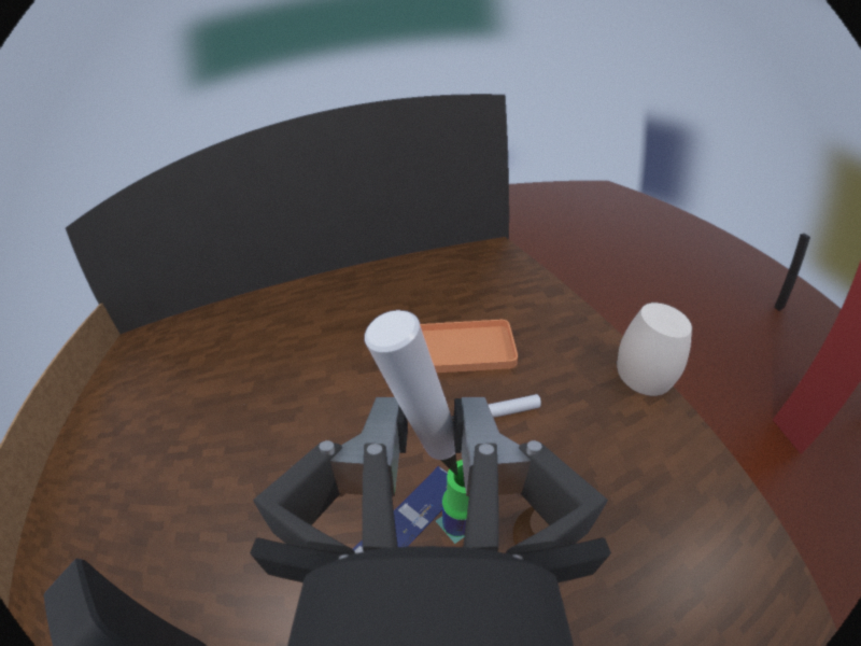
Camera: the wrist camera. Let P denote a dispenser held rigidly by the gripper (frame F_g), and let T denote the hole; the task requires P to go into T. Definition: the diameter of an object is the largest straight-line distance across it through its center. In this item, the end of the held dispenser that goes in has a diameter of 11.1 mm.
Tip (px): (456, 473)
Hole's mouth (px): (466, 475)
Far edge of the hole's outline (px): (467, 464)
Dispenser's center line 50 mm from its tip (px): (438, 435)
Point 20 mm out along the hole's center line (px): (468, 462)
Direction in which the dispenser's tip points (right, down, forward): [0.22, 0.71, 0.67]
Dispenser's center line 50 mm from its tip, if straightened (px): (459, 429)
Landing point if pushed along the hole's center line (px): (455, 477)
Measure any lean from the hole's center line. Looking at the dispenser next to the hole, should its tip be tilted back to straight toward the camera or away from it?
Its tip should be tilted back toward the camera.
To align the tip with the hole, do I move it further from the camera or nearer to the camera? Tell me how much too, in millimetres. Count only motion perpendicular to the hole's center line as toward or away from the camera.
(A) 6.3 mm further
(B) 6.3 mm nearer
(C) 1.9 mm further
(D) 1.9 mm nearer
C
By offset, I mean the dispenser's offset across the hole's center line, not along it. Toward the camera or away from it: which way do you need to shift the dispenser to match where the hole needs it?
Away
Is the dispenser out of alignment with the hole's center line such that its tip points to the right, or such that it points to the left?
Right
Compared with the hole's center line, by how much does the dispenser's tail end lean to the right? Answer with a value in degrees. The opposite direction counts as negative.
-10
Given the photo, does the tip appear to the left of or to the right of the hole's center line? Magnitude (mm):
Left, 5.8 mm
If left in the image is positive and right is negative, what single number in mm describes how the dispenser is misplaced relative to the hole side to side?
+5.8 mm
